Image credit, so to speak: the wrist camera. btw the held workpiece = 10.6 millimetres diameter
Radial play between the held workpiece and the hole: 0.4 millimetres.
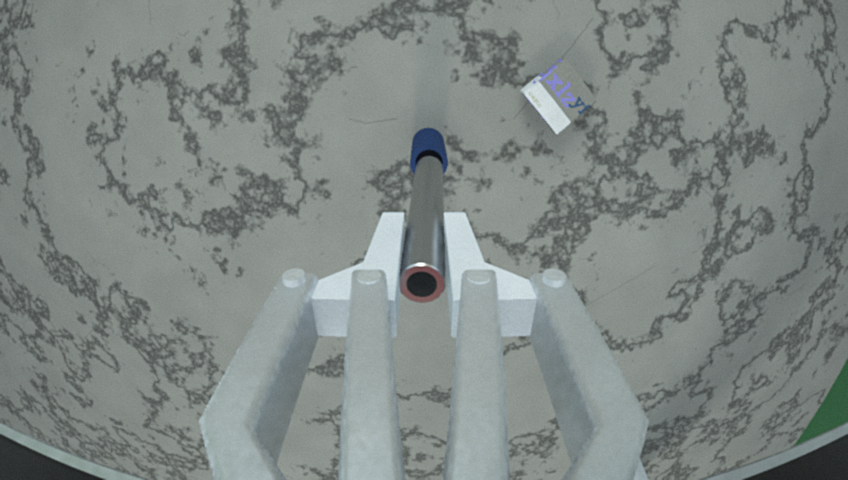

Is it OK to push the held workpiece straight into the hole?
Yes. It's lined up and straight, so guide it straight in.
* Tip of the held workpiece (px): (429, 169)
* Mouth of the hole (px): (429, 162)
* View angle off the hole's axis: 17°
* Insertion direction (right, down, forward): [0.00, -0.45, 0.89]
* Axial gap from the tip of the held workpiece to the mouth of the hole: 8.5 mm
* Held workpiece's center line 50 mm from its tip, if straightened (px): (431, 221)
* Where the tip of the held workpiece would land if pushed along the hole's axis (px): (429, 162)
